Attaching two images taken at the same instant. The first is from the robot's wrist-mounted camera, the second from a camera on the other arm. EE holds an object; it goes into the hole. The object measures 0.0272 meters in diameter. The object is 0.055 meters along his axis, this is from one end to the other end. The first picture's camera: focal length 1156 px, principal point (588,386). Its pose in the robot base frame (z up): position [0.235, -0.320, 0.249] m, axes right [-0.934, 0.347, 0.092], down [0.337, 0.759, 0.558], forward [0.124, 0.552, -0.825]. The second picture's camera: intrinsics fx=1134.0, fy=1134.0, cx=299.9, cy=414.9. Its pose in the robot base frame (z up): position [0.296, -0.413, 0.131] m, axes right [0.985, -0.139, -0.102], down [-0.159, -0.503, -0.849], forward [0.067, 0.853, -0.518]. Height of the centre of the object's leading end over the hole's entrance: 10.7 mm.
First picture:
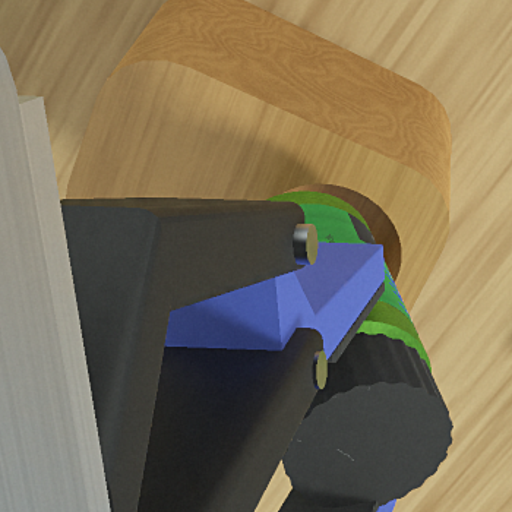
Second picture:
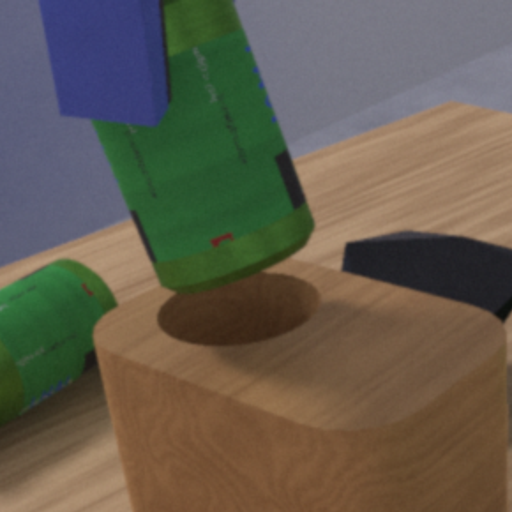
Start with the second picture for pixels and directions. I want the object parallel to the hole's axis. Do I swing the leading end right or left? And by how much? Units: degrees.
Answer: left, 13.4 deg
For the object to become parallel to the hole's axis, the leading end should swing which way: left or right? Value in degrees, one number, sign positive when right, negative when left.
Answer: -13.4
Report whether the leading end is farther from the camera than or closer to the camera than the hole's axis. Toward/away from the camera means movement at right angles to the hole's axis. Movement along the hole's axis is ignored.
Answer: closer
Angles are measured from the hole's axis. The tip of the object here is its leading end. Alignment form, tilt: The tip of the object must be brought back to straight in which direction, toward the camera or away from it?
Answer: The tip must be brought back 13.1° away from the camera.
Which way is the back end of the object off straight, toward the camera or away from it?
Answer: Away from the camera, by 13.1°.
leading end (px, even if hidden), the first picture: (297,250)
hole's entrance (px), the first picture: (326,252)
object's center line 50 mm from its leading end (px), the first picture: (363,428)
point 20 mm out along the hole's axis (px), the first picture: (316,303)
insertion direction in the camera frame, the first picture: [-0.09, -0.56, 0.82]
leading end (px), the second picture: (242,265)
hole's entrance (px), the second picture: (238,307)
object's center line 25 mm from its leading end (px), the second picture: (183,117)
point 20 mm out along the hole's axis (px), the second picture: (223,197)
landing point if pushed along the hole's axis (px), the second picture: (250,323)
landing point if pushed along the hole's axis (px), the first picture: (303,224)
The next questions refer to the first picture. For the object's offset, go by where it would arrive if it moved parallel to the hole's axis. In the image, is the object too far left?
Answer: Yes
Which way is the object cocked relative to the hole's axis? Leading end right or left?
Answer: left
